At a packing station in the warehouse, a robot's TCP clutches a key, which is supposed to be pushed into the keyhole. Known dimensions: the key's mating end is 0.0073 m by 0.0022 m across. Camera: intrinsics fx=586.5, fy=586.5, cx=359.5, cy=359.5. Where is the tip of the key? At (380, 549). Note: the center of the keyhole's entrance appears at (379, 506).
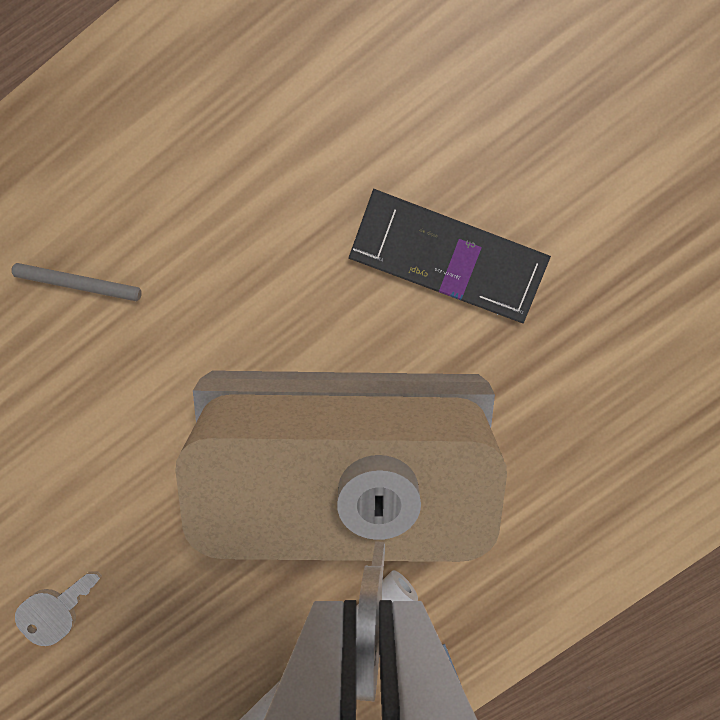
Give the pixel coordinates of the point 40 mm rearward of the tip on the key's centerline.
(364, 668)
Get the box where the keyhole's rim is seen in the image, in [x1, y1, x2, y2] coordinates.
[374, 495, 383, 516]
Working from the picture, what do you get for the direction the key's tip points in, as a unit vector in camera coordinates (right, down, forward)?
[0.10, -0.21, 0.97]
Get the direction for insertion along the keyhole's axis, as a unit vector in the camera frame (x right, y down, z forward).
[0.00, -0.39, 0.92]
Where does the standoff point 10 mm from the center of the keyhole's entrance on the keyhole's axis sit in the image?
(380, 527)
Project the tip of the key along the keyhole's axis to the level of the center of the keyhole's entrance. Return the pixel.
(376, 474)
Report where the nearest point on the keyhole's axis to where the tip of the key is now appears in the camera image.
(383, 584)
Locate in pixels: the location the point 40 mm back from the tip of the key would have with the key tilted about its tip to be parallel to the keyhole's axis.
(387, 703)
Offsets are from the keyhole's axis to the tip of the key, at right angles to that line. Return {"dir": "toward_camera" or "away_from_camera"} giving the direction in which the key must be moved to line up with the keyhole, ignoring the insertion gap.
{"dir": "away_from_camera"}
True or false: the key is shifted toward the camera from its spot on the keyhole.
True
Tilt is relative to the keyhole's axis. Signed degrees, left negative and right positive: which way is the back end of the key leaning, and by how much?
-5°
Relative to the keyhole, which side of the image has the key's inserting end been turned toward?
Right
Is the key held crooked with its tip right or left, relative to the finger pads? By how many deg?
Right, 6°
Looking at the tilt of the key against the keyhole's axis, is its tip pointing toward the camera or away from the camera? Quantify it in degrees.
Away, 11°
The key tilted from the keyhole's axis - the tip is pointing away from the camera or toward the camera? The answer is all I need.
Away
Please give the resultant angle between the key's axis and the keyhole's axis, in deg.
12°
